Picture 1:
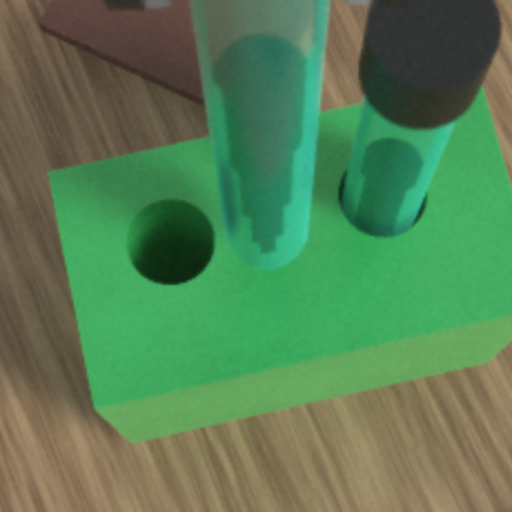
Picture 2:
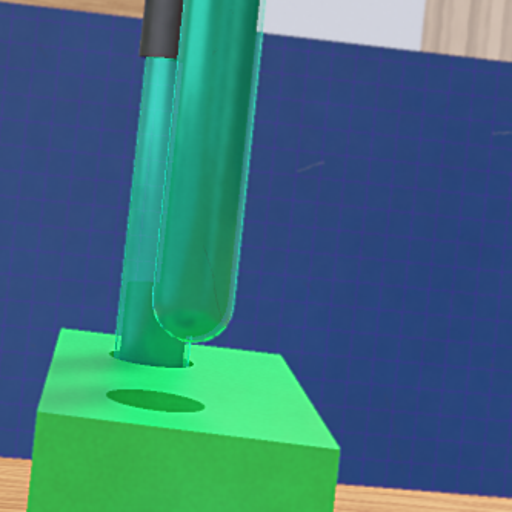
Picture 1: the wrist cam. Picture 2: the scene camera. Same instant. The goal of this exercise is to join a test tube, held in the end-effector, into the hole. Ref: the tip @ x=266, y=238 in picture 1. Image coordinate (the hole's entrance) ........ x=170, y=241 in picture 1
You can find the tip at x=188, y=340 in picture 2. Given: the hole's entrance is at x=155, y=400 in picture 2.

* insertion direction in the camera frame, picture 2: [-0.11, 0.99, -0.03]
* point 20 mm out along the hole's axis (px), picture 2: x=171, y=255
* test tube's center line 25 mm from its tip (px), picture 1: x=265, y=187
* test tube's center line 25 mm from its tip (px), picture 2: x=206, y=172
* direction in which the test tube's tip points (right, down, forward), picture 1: [0.02, 0.22, 0.97]
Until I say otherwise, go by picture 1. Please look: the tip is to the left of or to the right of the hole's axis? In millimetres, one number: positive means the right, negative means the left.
+14
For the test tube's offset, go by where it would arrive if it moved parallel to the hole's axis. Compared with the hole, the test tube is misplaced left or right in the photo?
Right
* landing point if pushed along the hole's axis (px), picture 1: x=266, y=249
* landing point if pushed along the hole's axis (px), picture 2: x=184, y=385
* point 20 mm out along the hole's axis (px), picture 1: x=159, y=204
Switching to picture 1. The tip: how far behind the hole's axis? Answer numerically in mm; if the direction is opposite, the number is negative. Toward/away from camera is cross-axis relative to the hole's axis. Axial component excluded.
-4
